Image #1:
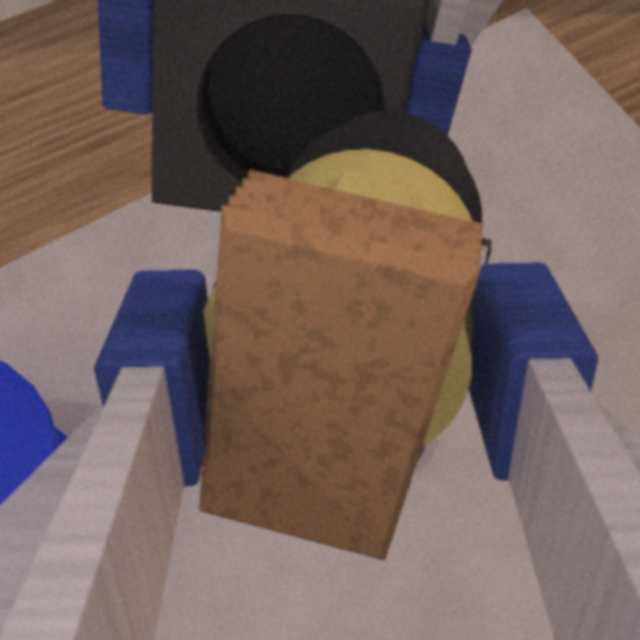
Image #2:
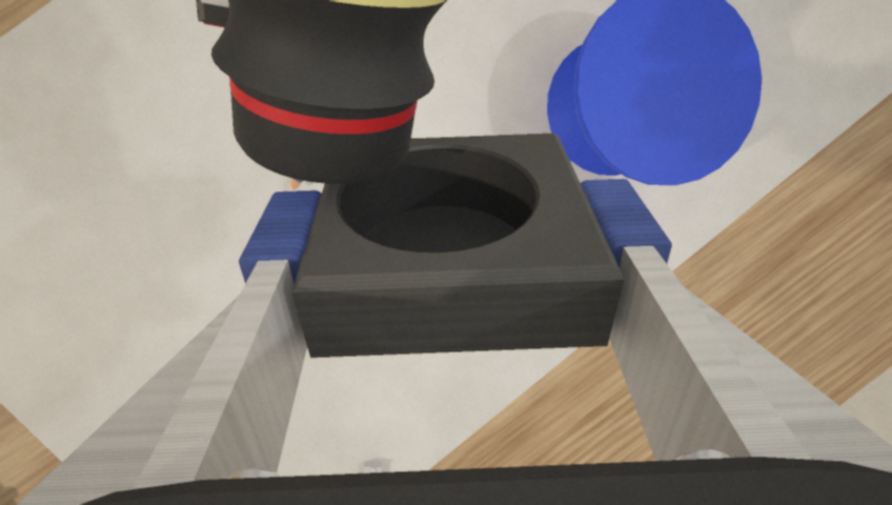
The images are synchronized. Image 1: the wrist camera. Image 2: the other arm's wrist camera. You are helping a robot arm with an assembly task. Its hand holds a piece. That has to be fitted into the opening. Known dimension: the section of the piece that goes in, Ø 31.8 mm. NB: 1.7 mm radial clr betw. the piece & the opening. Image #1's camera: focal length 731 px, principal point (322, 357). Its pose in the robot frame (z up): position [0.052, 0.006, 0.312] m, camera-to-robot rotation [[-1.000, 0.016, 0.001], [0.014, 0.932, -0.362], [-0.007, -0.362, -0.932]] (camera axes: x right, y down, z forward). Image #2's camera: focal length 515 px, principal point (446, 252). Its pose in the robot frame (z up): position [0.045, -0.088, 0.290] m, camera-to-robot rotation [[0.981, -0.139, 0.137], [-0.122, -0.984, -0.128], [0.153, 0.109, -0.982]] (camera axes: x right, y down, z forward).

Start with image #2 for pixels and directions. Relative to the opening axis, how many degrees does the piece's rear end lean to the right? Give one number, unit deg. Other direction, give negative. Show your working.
Tip at (324, 141)
20 mm back along its center line: (330, 30)
If it were straight, that would be at (304, 28)
The difference has a component of 26.2 px to the right
At about 6.19 px/mm, that's 26.2 / 6.19 = 4.2 mm
Its rear end leans asin(4.2 / 20) = 12° that way, so its tip points to the left
Answer: 12

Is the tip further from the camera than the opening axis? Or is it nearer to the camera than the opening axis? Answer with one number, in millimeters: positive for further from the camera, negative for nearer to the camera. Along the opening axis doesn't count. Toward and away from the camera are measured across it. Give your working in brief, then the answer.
Image #2: tip at (324, 141), opening at (437, 190)
Image #1: tip at (389, 189), opening at (291, 115)
Let g be the gap along the axis, d the offset away from image #2's camera, and s the offset to the right in image #2
s ≈ -19.5 mm
In image #2 it looks 10.0 mm out along the axis: 0.85 g + 0.52 d + 0.06 s = 10.0
In image #1 it looks 12.2 mm out along the axis: 0.33 g + 0.94 d + 0.07 s = 12.2
Solving: g = 5.5 mm, d = 12.5 mm
Answer: 12.5

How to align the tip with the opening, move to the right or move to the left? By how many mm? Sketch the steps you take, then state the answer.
Tip at (324, 141), opening at (437, 190)
Gap along the axis ≈ 5.7 mm
Pushed straight in, it lands at (329, 168)
Its miss has a component of 104.4 px to the left
Scale that way ≈ 5.36 px/mm
Offset = 104.4 / 5.36 = 19.5 mm
Answer: 19.5 mm right

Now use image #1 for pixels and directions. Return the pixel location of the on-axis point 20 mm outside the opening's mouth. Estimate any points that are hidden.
(288, 155)

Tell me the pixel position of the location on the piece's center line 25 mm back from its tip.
(370, 246)

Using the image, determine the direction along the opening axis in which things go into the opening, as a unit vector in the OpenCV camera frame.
[-0.01, -0.61, 0.79]

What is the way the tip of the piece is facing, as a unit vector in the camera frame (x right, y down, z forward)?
[0.20, -0.57, 0.80]

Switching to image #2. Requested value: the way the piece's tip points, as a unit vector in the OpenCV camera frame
[-0.19, 0.77, 0.61]

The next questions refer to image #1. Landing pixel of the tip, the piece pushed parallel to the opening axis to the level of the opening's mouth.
(387, 177)
